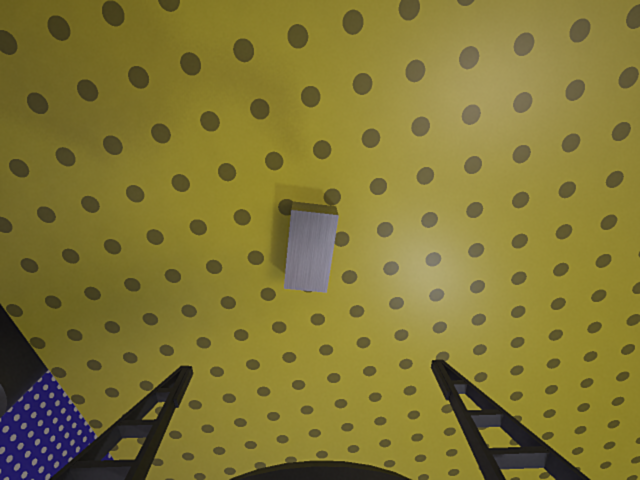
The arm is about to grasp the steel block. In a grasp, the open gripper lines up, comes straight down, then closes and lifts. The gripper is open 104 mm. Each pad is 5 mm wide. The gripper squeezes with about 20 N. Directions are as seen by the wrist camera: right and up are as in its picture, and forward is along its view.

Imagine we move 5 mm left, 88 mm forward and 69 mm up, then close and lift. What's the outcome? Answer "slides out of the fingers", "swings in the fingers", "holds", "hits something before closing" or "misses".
holds

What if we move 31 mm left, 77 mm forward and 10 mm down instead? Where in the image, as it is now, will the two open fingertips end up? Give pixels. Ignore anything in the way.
(193, 337) and (346, 333)

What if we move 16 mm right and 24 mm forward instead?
(244, 349) and (445, 345)

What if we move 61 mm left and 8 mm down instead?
(52, 387) and (293, 381)
